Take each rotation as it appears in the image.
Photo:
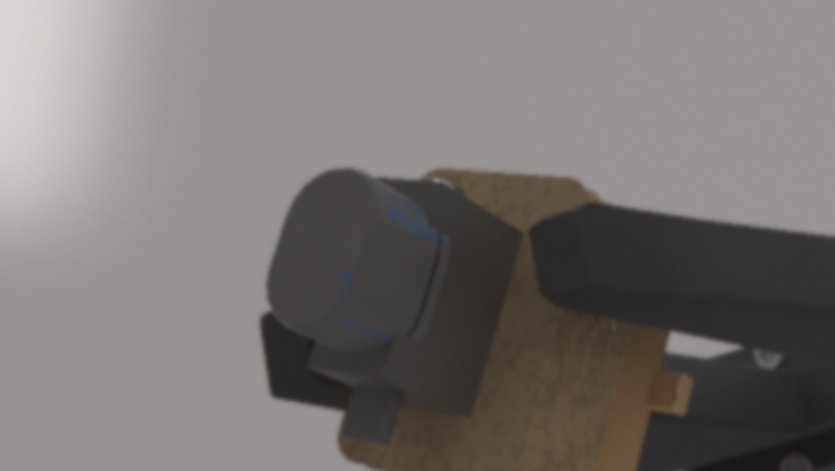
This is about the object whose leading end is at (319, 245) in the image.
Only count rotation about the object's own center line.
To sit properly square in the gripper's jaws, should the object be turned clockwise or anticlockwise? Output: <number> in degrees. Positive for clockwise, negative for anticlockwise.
-22
